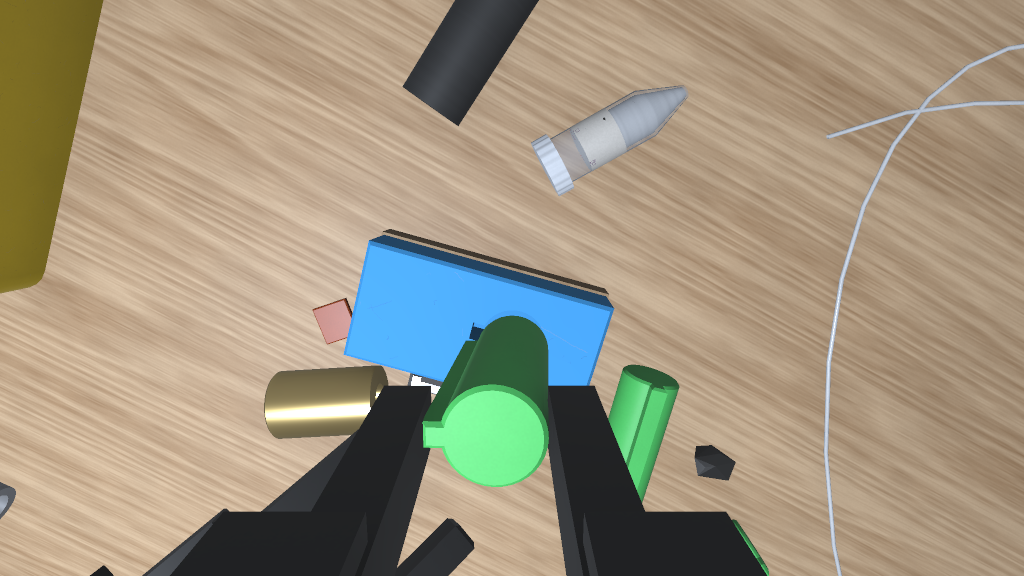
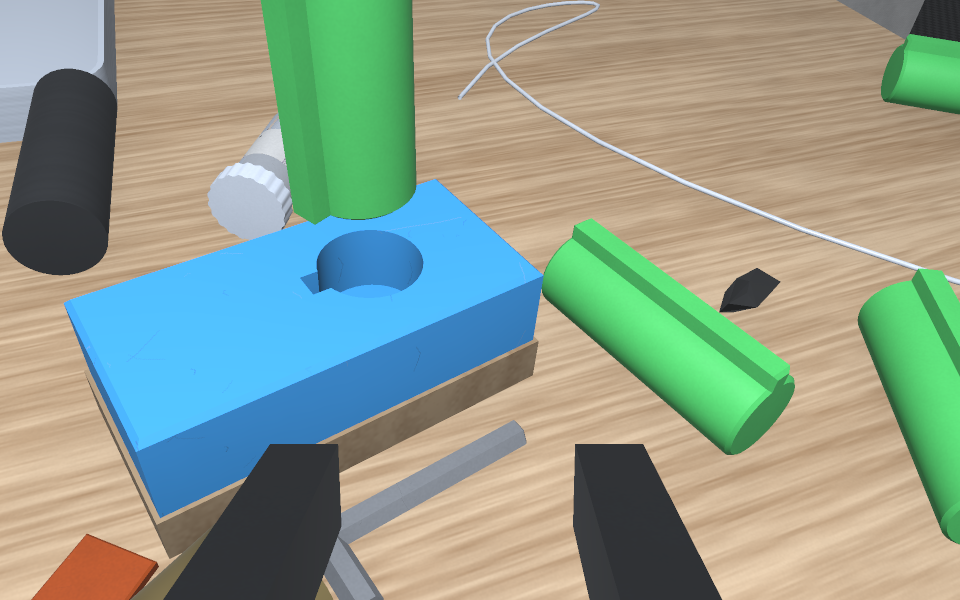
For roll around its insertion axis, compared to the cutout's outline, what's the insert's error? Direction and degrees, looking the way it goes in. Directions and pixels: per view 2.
Counterclockwise 15°
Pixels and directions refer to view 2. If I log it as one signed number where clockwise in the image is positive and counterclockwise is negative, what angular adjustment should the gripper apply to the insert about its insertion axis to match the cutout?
15°
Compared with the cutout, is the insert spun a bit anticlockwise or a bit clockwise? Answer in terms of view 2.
anticlockwise
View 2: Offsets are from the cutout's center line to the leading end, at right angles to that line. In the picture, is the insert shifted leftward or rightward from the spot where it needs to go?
It's shifted leftward.
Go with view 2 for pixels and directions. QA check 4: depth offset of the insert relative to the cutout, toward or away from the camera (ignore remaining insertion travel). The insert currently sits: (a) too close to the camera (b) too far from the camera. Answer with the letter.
b
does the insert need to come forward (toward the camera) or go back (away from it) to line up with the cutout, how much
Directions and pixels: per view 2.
forward, 3.1 mm
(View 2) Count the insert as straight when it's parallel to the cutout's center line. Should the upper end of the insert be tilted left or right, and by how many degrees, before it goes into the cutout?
Right, 2 degrees
